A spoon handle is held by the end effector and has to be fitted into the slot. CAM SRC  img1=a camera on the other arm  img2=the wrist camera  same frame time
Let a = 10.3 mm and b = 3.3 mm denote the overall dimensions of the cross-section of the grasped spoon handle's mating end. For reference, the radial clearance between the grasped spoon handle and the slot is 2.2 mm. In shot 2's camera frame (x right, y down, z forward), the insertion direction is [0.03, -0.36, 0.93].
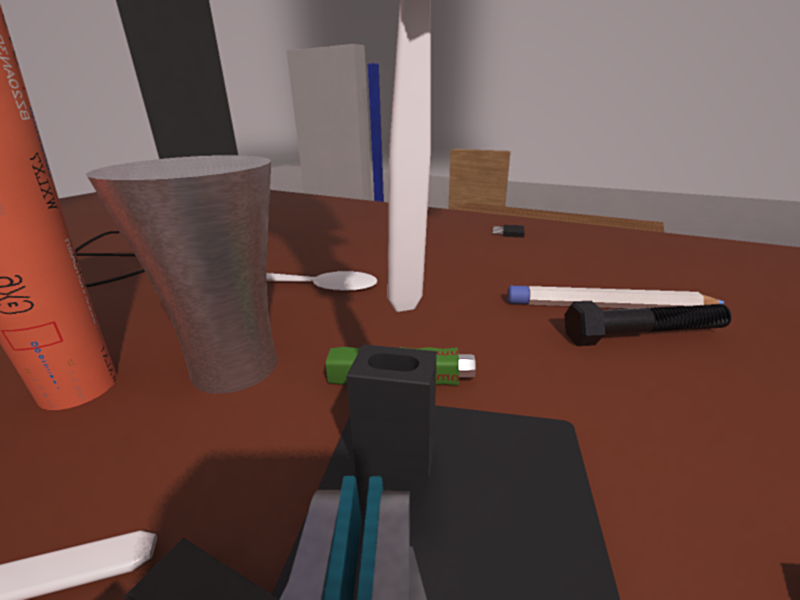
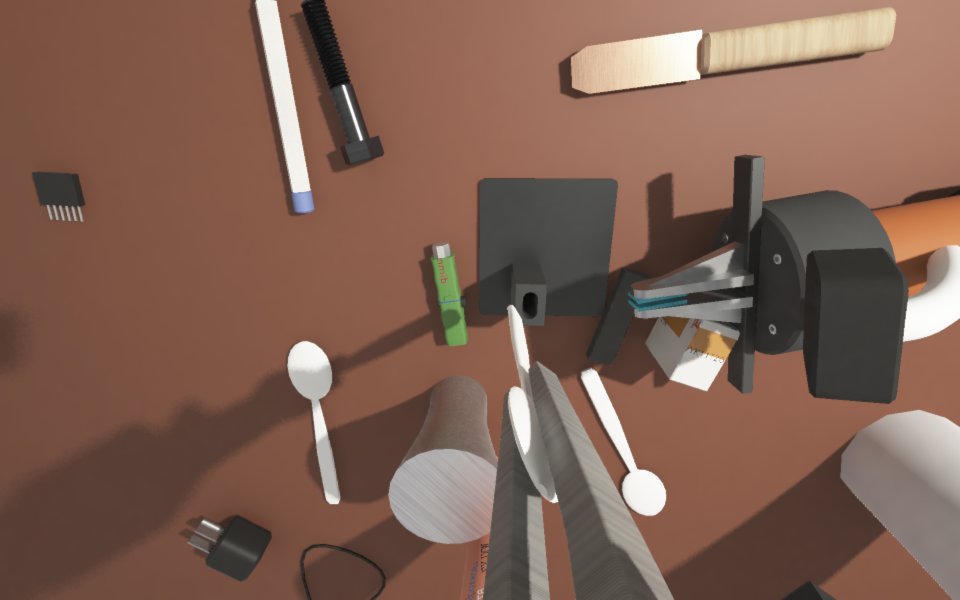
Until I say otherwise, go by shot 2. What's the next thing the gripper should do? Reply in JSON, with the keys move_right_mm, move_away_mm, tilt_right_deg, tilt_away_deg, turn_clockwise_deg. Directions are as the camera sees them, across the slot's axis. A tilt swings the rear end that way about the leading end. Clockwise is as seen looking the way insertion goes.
{"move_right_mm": 8.3, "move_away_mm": 3.5, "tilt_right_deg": -1, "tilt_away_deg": 3, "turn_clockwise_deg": 31}
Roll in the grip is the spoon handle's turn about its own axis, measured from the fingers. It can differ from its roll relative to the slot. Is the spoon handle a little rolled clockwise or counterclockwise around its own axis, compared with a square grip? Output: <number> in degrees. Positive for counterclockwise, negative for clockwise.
-22
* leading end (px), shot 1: (404, 308)
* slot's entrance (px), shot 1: (393, 362)
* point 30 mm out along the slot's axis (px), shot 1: (390, 263)
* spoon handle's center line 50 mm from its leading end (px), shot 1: (411, 118)
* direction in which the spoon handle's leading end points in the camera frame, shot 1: [-0.02, 0.89, 0.46]
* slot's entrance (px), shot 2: (530, 305)
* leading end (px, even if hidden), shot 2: (514, 311)
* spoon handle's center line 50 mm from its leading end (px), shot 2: (521, 354)
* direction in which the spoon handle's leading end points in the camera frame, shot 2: [0.03, -0.32, 0.95]
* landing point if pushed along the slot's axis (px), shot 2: (512, 302)
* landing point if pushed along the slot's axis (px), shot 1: (405, 345)
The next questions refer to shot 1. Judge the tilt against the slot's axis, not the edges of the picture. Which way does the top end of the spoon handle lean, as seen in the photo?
Right
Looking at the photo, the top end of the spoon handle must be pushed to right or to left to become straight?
left
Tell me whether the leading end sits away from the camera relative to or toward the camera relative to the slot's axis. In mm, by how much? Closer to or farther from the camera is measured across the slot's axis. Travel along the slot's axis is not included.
away, 8.2 mm
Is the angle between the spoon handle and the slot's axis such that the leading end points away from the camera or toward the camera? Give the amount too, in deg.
away, 1°
